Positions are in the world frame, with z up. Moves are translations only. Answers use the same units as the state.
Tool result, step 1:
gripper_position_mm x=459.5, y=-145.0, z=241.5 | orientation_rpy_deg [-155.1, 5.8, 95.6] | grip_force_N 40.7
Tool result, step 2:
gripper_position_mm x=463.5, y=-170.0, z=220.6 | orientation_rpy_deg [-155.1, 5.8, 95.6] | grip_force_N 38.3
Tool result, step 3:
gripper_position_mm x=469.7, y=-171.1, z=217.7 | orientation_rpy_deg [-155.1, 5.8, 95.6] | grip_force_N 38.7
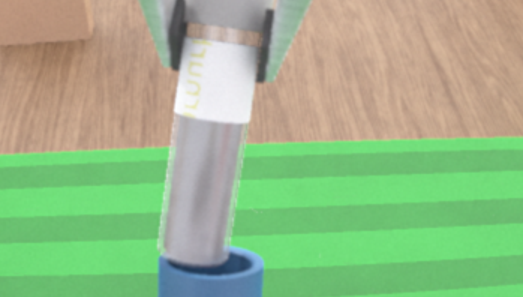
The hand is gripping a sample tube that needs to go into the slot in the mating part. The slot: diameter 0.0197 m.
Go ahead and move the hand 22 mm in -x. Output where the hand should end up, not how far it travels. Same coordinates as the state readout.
x=447.7, y=-171.1, z=217.7
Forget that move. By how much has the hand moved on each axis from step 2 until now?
x=6.2, y=-1.1, z=-2.9
